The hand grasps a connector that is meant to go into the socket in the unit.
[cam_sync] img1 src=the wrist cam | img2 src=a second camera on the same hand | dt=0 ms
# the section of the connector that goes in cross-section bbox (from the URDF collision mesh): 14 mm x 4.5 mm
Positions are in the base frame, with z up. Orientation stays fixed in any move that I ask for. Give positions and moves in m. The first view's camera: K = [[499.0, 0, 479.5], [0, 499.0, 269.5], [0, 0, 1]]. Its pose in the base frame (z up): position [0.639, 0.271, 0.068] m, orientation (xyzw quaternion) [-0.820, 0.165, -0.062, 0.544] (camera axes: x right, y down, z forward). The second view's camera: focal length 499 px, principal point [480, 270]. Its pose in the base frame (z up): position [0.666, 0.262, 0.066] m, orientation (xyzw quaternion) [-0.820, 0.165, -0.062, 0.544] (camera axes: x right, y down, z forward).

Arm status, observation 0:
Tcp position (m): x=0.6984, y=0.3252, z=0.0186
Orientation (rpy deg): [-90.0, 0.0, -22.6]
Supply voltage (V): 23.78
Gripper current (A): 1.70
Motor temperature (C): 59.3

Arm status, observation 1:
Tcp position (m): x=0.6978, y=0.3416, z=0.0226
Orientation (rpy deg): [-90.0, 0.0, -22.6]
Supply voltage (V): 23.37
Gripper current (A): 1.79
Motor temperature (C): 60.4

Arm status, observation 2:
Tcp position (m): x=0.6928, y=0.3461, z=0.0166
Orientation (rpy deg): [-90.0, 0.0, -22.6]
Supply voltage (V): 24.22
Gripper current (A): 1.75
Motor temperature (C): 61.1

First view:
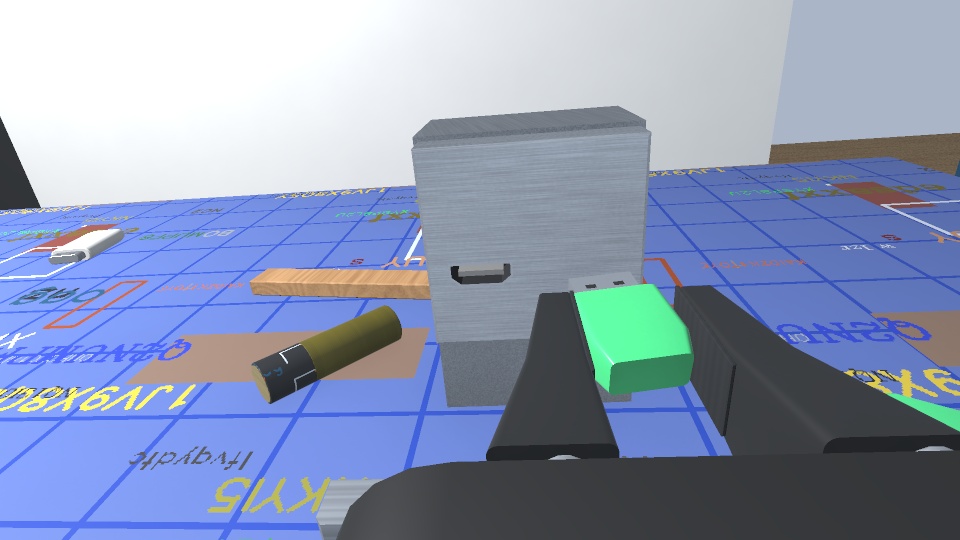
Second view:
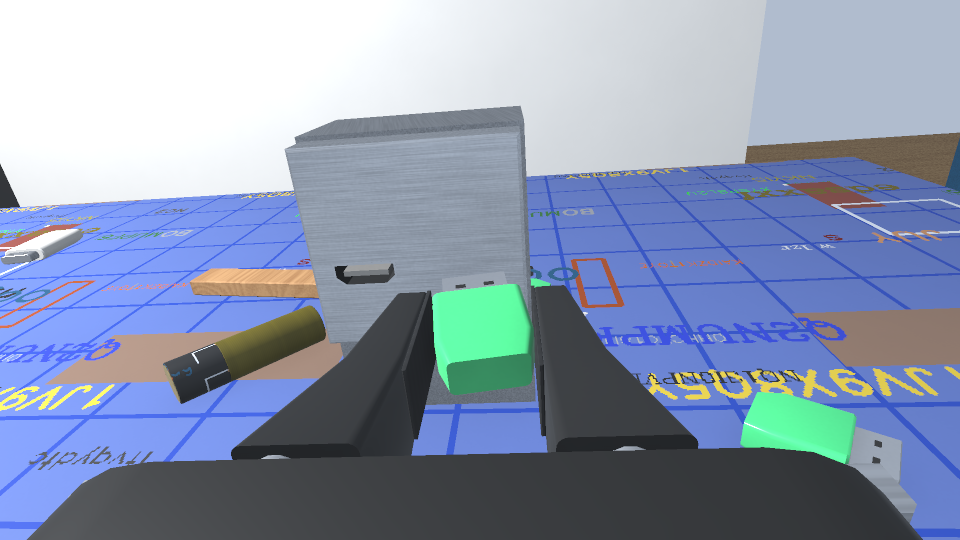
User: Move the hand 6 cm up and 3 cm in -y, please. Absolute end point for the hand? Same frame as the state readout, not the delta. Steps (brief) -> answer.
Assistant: Now at x=0.6928, y=0.3461, z=0.0166
Move by x=0.0000, y=-0.0300, z=0.0600
x: 0.6928 + 0.0000 = 0.6928
y: 0.3461 - 0.0300 = 0.3161
z: 0.0166 + 0.0600 = 0.0766
Answer: x=0.6928, y=0.3161, z=0.0766
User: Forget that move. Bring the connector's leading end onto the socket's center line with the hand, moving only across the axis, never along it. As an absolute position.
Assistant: x=0.6678, y=0.3565, z=0.0168
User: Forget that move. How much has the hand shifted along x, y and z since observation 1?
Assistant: x=-0.0050, y=0.0045, z=-0.0060
